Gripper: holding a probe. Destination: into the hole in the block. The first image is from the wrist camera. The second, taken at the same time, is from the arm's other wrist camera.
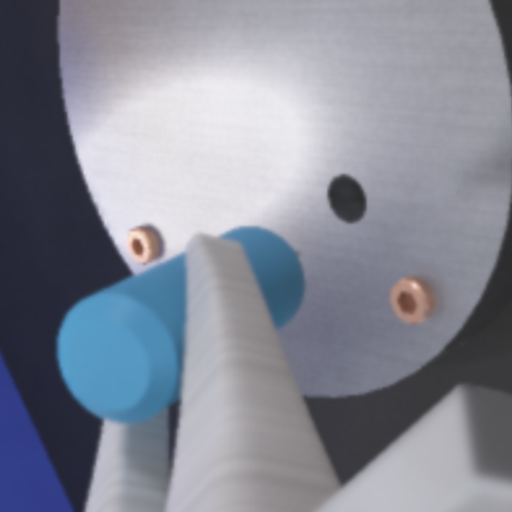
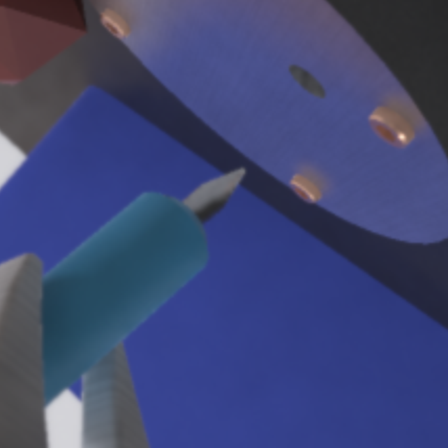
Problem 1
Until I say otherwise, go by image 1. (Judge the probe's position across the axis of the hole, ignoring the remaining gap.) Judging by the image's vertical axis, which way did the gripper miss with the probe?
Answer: Down
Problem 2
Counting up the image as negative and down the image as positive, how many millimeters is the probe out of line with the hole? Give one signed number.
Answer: +4.3 mm
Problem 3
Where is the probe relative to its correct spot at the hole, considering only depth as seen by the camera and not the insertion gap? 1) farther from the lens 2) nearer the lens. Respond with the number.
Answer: 2
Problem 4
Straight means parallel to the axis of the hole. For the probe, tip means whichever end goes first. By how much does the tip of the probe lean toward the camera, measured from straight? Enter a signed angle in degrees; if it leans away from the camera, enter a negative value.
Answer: -22°
